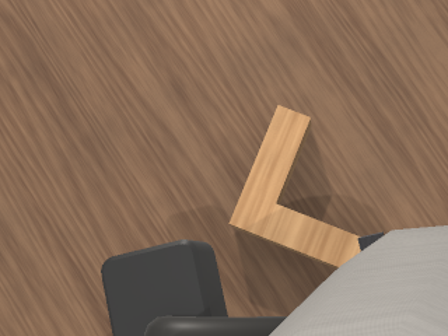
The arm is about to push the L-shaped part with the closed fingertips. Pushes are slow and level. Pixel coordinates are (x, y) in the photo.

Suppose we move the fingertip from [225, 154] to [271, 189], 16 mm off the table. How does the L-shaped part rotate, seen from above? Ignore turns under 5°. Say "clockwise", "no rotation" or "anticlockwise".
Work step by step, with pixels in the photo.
In the photo, it goes mostly right.
The center of mass is at [295, 206].
The push's line passes through the center of mass.
Pushing right, through the center of mass, slides it with almost no turn.
Answer: no rotation
